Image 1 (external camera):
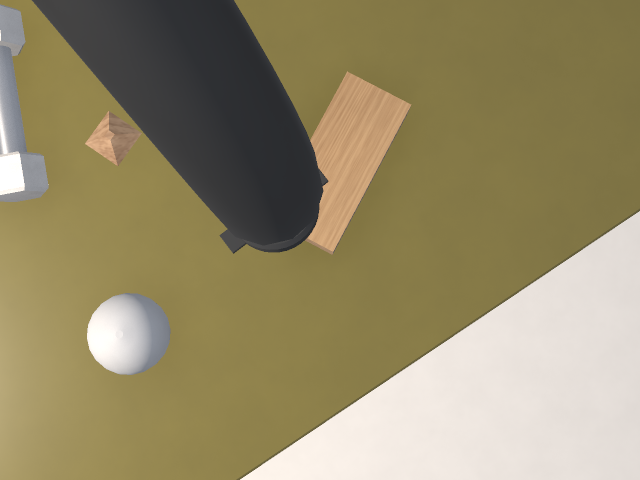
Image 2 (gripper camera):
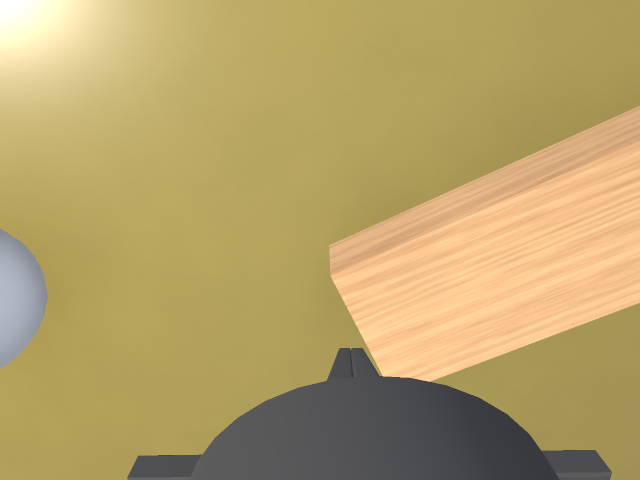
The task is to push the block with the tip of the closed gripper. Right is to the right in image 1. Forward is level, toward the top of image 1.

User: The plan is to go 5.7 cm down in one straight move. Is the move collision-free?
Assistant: No
